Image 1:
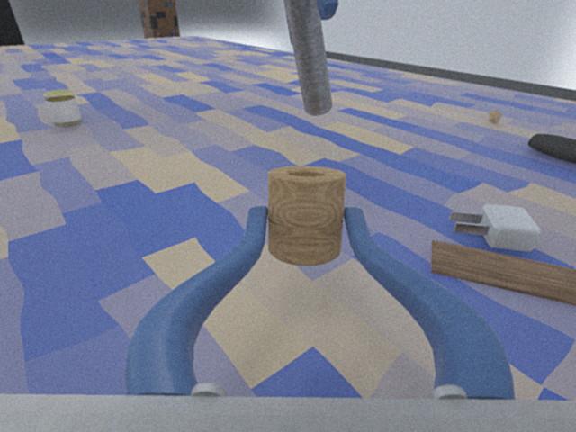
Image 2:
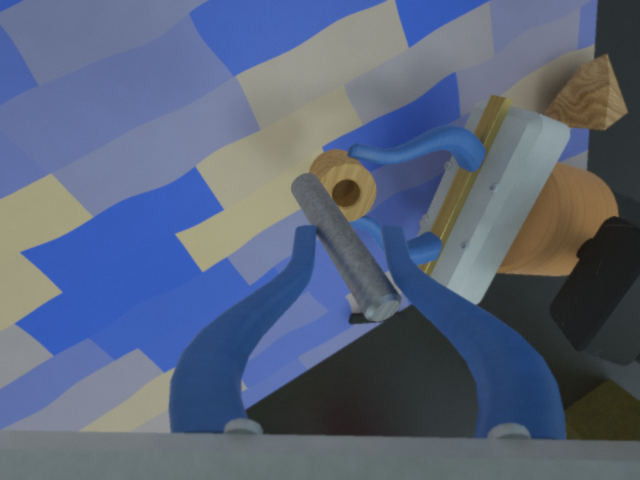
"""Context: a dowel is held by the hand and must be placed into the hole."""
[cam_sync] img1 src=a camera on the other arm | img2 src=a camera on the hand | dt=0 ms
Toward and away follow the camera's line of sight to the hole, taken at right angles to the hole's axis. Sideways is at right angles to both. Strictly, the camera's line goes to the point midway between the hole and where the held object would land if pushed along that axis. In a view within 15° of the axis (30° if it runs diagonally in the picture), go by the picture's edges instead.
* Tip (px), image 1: [319, 111]
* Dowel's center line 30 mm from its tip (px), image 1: [305, 26]

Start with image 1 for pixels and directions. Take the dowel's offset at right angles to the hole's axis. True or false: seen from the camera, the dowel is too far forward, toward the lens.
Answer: False

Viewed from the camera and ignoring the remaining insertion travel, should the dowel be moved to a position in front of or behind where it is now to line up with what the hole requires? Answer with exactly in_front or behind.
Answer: in_front

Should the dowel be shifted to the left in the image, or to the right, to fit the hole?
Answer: It should be shifted to the left.

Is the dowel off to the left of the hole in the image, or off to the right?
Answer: It's off to the right.
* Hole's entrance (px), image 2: [346, 194]
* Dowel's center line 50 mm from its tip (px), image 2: [367, 282]
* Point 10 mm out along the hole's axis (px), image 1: [307, 143]

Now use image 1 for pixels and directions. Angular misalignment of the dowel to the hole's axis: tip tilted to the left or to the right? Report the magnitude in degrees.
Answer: Right, 11.5 degrees

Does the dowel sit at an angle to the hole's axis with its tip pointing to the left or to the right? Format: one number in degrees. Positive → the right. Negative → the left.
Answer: 11.5
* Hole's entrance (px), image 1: [306, 172]
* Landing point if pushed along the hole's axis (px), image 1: [317, 162]
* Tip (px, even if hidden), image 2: [303, 183]
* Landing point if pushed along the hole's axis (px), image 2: [298, 169]

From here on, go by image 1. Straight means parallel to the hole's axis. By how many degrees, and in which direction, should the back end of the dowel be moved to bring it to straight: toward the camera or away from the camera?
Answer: 21.1°, away from the camera

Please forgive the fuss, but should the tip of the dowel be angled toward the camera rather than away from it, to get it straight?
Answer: Yes

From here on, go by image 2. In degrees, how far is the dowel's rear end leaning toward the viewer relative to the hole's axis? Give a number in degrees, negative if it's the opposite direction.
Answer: -23.3

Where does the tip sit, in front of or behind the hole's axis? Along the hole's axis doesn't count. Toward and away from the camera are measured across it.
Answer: In front

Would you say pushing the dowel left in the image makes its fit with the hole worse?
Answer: Yes
